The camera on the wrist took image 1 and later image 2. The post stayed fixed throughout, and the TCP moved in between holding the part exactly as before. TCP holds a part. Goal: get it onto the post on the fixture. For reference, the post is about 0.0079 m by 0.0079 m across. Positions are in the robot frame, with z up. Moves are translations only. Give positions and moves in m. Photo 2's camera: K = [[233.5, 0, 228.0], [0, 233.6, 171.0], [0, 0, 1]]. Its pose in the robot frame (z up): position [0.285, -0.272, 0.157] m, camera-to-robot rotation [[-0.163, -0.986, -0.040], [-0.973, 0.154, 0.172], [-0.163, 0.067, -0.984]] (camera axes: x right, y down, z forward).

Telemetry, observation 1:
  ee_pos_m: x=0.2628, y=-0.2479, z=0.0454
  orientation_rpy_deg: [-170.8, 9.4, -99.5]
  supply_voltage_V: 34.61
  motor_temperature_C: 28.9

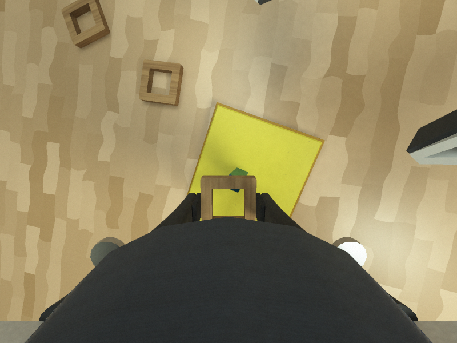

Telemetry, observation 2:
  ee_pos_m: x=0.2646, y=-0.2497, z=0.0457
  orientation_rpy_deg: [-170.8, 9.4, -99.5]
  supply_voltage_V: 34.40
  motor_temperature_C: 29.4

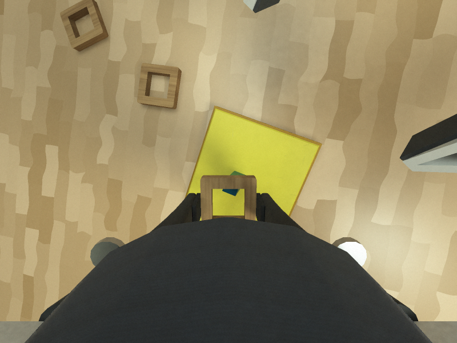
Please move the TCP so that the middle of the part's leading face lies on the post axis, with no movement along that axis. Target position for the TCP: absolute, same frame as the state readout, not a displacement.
x=0.2692, y=-0.2499, z=0.0461
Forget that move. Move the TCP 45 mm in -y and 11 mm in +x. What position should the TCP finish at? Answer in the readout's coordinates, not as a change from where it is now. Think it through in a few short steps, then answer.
Now at x=0.2646, y=-0.2497, z=0.0457
Move by x=0.0110, y=-0.0450, z=0.0000
x: 0.2646 + 0.0110 = 0.2756
y: -0.2497 - 0.0450 = -0.2947
z: 0.0457 + 0.0000 = 0.0457
=> x=0.2756, y=-0.2947, z=0.0457
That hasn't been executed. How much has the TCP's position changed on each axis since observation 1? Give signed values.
x=0.0018, y=-0.0018, z=0.0003
